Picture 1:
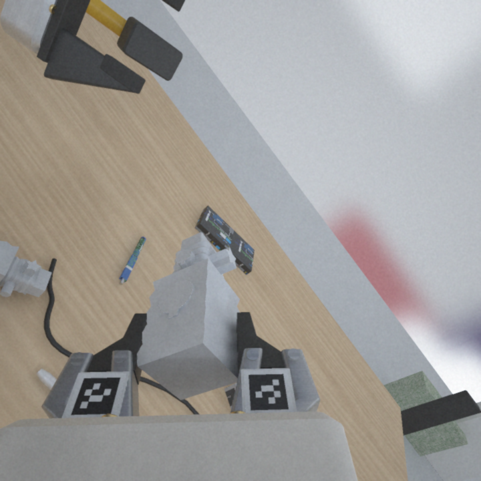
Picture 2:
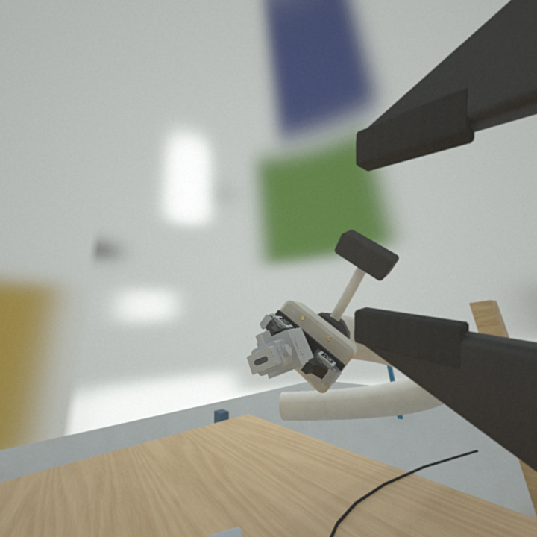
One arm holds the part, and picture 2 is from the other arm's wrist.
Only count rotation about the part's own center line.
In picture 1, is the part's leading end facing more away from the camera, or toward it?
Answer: Away

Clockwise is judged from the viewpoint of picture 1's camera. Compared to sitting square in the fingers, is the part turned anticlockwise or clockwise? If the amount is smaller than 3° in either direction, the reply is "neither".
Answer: Anticlockwise

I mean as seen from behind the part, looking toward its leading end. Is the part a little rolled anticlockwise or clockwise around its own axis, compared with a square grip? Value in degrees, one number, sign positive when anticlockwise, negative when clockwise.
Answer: 28.6

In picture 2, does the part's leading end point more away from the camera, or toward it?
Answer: Toward

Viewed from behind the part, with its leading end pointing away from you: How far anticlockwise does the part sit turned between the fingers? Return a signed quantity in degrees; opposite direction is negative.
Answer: 28.6
